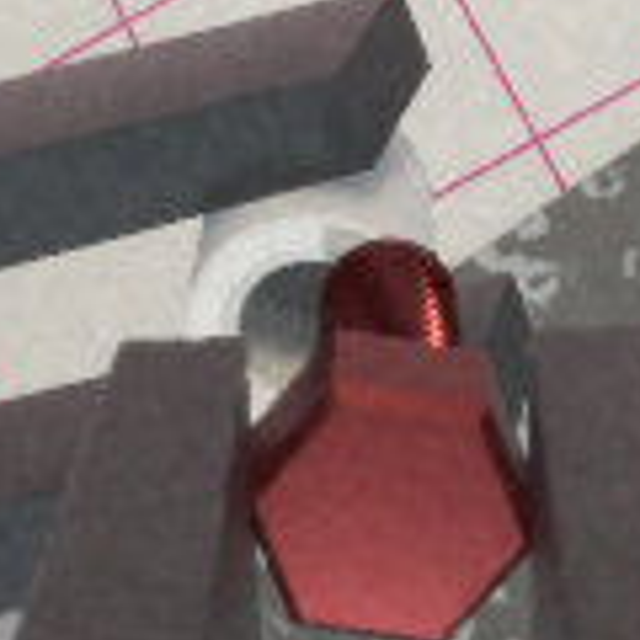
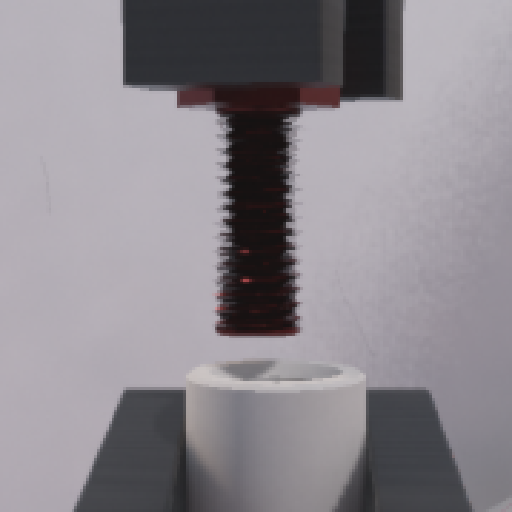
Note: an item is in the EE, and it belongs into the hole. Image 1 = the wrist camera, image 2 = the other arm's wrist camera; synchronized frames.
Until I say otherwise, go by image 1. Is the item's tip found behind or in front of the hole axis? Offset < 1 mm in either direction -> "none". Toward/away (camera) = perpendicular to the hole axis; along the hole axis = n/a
In front
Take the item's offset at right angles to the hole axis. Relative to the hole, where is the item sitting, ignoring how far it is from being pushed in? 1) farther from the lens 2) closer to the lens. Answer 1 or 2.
2
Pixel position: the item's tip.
x=388, y=300
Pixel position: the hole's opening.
x=311, y=339
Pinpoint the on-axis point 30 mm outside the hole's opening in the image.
x=292, y=602
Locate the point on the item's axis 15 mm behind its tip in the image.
x=389, y=415
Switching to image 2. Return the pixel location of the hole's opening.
x=276, y=371
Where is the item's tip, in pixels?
x=257, y=332
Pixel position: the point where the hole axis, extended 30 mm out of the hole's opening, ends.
x=277, y=14
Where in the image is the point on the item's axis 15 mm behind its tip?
x=258, y=162
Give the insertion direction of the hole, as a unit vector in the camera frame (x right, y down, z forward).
[0.00, 1.00, 0.00]
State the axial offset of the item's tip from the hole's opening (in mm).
3 mm
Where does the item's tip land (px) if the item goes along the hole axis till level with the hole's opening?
x=257, y=362
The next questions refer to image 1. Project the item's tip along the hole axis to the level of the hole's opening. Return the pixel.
x=388, y=282
